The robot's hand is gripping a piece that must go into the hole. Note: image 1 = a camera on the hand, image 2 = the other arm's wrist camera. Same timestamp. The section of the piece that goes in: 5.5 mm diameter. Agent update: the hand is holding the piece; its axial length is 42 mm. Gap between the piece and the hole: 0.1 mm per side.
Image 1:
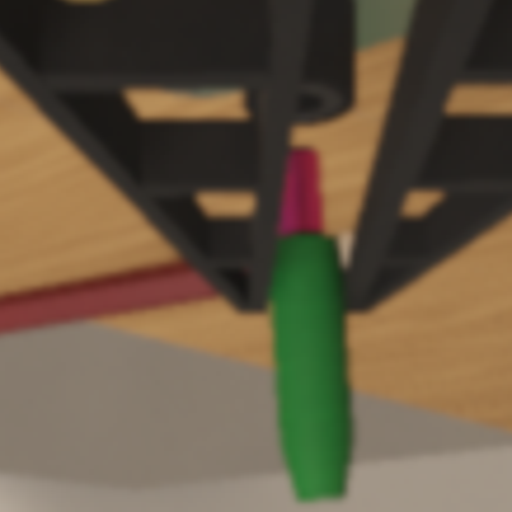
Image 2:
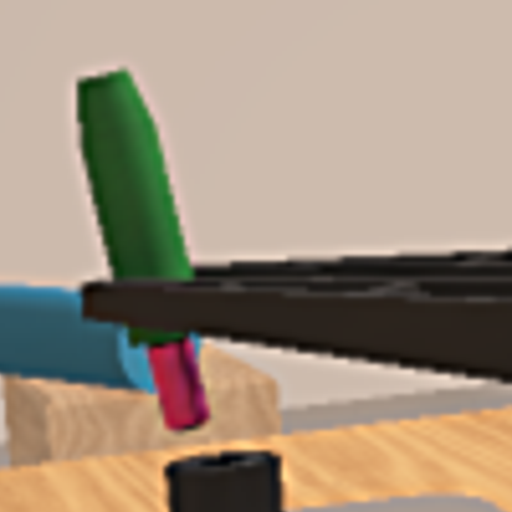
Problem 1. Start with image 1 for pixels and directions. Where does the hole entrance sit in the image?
(299, 103)
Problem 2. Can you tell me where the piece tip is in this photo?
(296, 149)
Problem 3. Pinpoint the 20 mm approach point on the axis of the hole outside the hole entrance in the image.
(301, 270)
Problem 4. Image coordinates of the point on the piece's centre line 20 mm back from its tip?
(308, 317)
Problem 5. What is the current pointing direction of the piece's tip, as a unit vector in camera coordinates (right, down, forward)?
[-0.07, -1.00, -0.02]
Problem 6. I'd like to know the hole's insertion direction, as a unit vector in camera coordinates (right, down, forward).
[0.00, -0.99, 0.12]
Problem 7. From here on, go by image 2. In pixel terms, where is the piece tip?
(189, 428)
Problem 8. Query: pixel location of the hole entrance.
(222, 461)
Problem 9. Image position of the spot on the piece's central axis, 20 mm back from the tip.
(148, 261)
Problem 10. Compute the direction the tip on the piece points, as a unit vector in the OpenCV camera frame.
[0.22, 0.97, 0.13]
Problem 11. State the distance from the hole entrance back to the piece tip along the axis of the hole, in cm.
0.38
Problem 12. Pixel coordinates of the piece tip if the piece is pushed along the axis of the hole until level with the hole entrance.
(192, 461)
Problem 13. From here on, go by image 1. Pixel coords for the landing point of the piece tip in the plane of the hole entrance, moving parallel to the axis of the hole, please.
(296, 118)
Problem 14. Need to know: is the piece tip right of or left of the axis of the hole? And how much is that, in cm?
0.04 cm left
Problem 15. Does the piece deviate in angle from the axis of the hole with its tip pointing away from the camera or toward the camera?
Toward
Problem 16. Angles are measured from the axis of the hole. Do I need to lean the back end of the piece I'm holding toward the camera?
Yes.
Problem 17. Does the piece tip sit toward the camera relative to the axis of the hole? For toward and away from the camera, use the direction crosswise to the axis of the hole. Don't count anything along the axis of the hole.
No
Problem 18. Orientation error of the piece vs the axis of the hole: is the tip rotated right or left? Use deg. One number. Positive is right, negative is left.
-3
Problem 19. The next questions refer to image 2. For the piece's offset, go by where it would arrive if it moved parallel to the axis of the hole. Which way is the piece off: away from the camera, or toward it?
away
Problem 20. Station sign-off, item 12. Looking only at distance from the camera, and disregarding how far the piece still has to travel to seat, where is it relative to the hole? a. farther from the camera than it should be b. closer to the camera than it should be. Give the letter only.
a
